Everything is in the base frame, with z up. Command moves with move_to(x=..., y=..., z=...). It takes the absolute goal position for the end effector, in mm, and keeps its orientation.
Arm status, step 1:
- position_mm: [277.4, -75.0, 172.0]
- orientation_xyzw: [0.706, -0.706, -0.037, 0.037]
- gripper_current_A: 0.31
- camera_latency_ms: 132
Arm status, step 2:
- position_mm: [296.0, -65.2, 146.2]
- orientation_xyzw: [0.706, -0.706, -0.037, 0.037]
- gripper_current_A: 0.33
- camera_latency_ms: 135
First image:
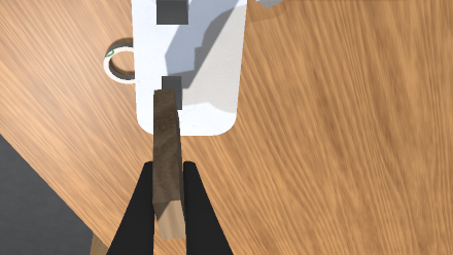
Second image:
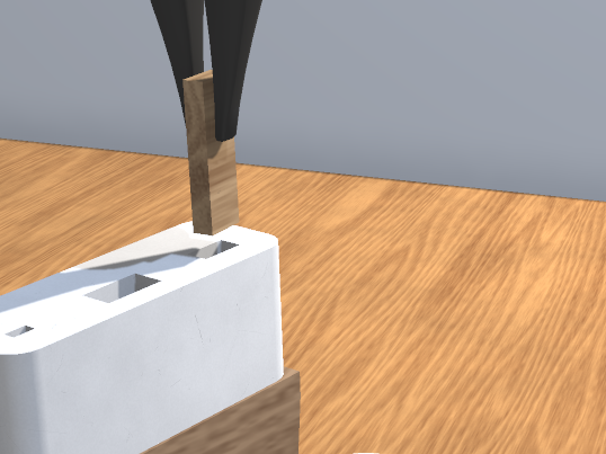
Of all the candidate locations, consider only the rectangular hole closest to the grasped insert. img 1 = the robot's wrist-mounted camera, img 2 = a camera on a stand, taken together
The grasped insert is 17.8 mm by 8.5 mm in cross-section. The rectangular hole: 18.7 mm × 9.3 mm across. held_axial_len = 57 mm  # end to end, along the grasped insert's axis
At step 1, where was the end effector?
[277.4, -75.0, 172.0]
